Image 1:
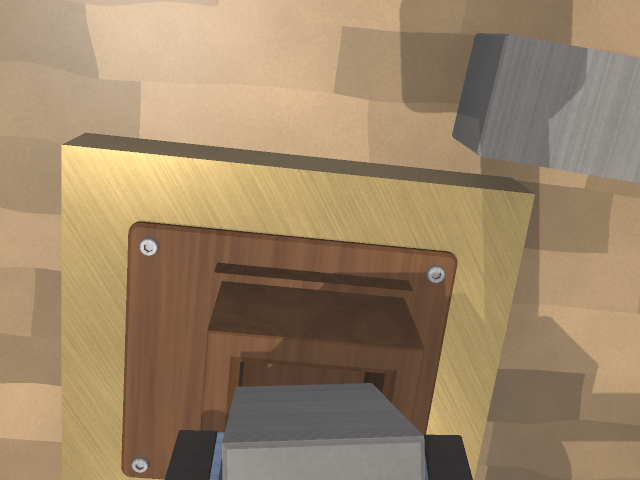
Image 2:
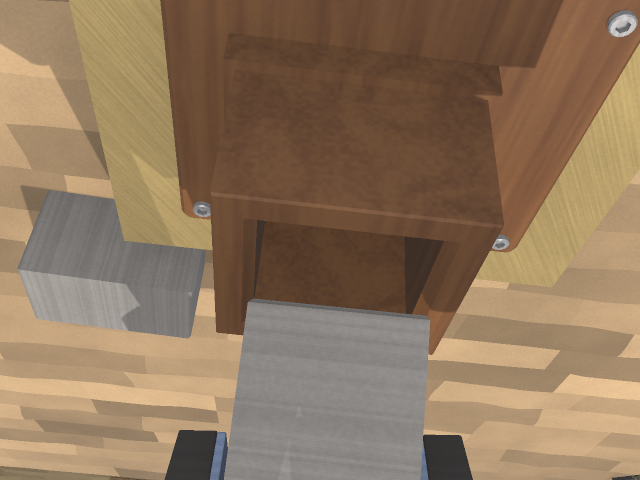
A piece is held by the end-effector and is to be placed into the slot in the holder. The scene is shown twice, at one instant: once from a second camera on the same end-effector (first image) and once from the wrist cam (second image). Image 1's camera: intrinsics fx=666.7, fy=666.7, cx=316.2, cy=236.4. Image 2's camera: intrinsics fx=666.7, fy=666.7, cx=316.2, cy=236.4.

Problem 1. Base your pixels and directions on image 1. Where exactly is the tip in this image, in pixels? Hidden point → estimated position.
(304, 453)
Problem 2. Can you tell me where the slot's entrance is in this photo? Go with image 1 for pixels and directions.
(305, 435)
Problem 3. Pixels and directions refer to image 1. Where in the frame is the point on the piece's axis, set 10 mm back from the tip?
(308, 467)
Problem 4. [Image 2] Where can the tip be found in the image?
(339, 320)
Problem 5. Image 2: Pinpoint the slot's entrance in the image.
(339, 288)
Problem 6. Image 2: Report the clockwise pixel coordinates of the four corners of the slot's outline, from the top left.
(255, 227), (446, 248), (406, 336), (251, 320)
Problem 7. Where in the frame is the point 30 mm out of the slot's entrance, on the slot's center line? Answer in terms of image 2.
(330, 456)
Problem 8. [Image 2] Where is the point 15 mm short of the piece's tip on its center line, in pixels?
(330, 409)
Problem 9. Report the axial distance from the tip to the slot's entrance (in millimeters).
6.3
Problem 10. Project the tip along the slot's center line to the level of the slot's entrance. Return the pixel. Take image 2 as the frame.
(340, 288)
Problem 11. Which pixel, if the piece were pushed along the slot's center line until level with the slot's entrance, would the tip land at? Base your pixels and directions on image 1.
(304, 434)
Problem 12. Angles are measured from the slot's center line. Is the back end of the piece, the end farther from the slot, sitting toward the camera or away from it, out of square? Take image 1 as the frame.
Toward the camera
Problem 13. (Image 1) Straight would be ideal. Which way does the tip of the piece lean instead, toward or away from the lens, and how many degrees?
Away from the lens, 20°
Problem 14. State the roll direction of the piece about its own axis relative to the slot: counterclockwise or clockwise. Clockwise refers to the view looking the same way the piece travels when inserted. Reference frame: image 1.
Counterclockwise
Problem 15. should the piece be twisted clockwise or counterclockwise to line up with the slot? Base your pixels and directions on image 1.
clockwise
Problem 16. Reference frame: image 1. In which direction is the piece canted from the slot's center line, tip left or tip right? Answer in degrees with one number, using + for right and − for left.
-3
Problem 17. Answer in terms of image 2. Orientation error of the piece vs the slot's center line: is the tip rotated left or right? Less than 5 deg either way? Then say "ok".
ok
